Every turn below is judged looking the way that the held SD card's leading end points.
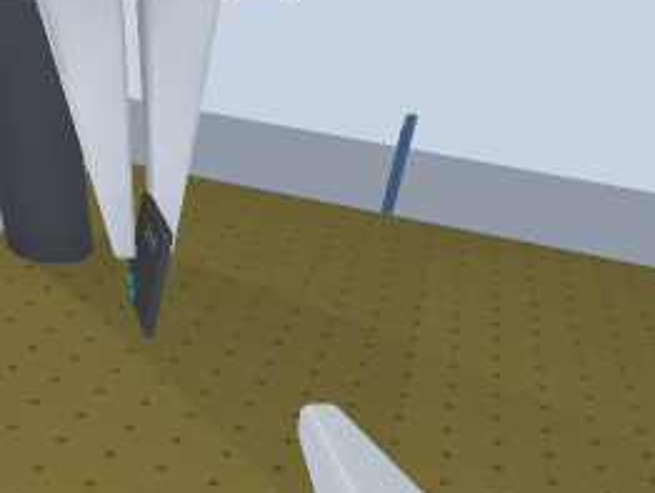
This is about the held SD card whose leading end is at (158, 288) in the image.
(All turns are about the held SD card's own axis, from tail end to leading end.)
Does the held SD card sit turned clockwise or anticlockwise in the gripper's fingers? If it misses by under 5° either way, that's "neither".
anticlockwise
